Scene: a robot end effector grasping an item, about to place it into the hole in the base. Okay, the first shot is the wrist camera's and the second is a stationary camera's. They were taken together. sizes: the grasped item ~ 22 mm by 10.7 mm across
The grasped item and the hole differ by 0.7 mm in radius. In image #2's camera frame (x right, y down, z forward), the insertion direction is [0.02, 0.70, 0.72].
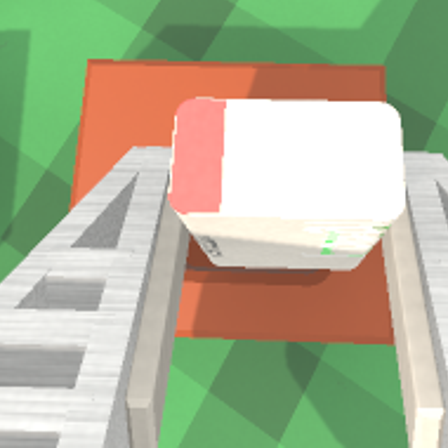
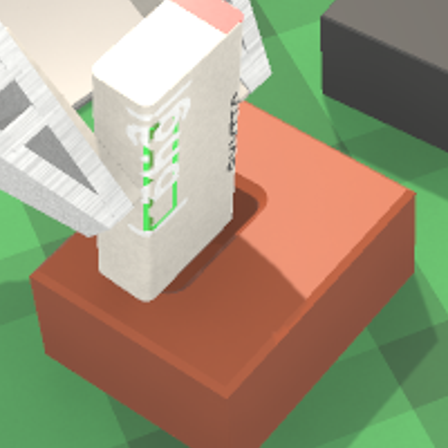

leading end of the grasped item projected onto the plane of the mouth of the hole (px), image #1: [284, 227]
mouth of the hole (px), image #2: [189, 226]
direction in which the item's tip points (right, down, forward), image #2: [-0.07, 0.64, 0.76]
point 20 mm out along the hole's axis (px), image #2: [180, 141]
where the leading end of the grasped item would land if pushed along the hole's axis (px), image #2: [167, 249]
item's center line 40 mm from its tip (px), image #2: [168, 77]

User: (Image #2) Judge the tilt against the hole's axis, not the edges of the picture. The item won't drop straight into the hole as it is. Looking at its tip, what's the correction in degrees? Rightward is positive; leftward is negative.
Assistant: +4.5°

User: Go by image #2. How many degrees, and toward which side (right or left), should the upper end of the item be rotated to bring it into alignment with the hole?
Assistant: 4.5° to the left

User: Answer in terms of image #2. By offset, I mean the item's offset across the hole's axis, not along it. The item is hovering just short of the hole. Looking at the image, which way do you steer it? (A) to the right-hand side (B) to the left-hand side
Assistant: A

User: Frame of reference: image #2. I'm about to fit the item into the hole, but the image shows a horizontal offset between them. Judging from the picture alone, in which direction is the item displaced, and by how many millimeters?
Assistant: Left, 3.9 mm.
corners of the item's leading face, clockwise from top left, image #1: [212, 187], [357, 190], [360, 270], [207, 266]
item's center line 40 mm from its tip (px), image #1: [286, 172]
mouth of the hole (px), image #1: [246, 227]
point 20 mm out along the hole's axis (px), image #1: [239, 224]
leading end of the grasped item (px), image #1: [284, 227]
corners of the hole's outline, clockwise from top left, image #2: [112, 255], [206, 164], [264, 197], [171, 291]
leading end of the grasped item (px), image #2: [166, 241]

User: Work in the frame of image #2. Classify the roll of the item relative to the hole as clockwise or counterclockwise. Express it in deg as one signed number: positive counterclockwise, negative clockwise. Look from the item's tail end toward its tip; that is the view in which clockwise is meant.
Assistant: 0.2

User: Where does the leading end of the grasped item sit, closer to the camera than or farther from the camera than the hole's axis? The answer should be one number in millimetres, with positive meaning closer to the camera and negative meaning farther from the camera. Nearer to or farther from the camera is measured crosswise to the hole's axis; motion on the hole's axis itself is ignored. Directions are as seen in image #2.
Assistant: 4.1

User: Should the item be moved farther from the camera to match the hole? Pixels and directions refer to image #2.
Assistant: Yes

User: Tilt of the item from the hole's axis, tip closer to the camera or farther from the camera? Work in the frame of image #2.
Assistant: farther

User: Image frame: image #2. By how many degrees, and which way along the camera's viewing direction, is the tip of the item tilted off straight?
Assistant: 4.8° away from the camera
